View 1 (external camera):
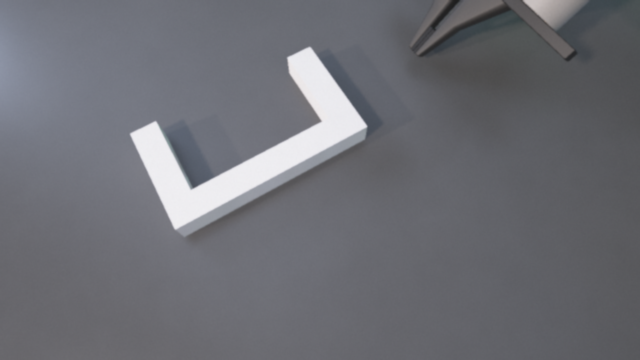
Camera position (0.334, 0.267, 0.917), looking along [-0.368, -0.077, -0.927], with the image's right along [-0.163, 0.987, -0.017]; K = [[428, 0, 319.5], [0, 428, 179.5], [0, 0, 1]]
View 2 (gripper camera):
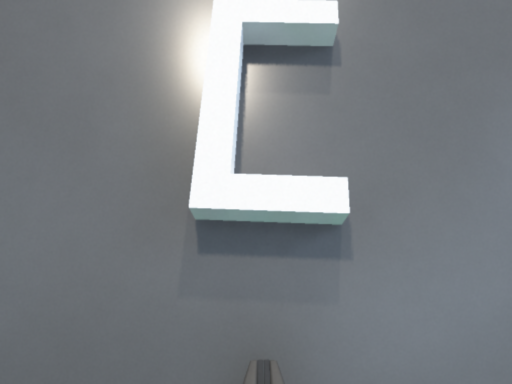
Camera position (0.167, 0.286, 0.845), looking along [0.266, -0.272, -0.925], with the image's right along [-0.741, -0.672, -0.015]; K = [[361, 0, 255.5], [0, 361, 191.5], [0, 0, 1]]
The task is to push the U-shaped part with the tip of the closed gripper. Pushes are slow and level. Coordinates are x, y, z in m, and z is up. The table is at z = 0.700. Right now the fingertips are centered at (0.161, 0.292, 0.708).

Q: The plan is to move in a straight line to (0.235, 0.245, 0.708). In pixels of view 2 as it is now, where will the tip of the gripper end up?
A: (208, 149)

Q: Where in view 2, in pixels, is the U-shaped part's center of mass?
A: (251, 100)

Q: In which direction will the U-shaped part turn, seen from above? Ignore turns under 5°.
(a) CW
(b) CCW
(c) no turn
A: a

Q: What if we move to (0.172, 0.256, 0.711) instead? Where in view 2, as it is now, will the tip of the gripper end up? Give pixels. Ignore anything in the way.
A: (305, 265)
